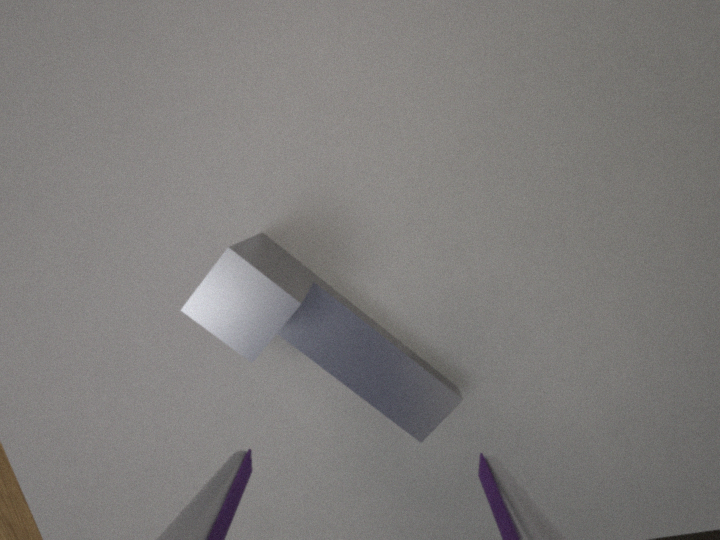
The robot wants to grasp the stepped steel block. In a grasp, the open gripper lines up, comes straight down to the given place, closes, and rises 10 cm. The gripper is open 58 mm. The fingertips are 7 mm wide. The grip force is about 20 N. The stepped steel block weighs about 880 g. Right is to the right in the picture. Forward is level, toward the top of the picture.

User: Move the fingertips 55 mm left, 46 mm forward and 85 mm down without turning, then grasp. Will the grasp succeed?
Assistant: No.
